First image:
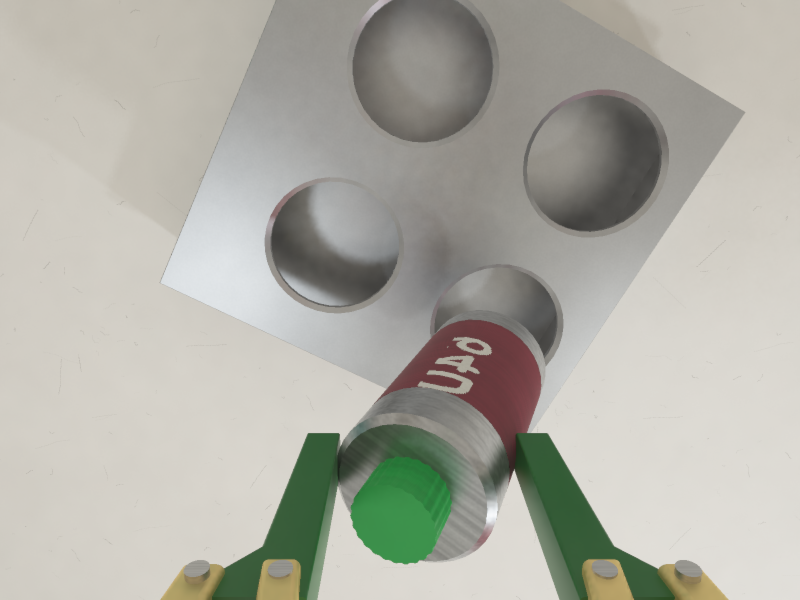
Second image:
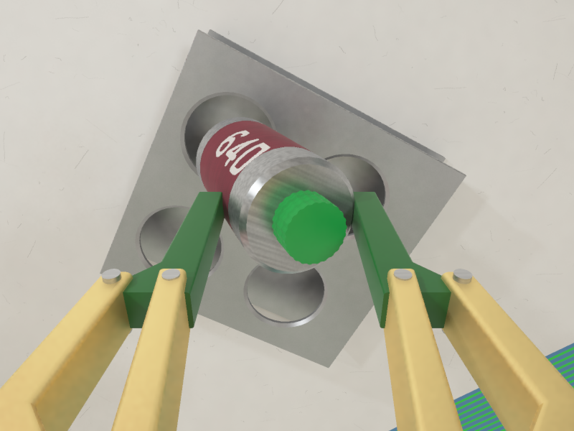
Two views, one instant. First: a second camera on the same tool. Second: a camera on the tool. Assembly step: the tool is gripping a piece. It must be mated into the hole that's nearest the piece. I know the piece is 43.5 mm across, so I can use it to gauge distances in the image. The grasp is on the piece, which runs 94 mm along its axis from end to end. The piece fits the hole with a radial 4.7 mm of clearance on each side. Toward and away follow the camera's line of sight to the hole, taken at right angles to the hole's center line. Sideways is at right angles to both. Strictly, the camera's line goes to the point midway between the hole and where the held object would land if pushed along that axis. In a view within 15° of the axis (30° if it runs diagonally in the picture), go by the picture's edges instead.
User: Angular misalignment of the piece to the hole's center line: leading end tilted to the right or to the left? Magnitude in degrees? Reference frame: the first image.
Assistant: Right, 20°

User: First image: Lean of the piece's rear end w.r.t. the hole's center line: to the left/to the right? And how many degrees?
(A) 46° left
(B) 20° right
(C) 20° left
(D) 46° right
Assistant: C

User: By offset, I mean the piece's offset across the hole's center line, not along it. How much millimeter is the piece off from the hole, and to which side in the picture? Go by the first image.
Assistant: 8.5 mm to the left

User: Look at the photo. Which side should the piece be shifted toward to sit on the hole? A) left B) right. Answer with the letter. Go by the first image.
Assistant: B

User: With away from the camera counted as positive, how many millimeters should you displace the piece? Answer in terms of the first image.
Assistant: 3.4 mm

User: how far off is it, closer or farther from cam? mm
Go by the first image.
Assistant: closer, 3.4 mm
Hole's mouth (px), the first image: (496, 328)
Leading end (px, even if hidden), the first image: (486, 363)
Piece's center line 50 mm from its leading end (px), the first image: (447, 430)
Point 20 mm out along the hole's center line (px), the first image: (504, 346)
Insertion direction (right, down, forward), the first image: [0.00, -0.32, 0.95]
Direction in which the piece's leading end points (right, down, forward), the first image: [0.36, -0.31, 0.88]
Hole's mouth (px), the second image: (229, 142)
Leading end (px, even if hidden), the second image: (238, 159)
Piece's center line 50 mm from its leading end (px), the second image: (270, 190)
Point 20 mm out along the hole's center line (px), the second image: (224, 151)
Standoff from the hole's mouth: 36.2 mm
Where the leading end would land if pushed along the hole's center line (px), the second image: (244, 142)
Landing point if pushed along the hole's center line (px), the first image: (475, 328)
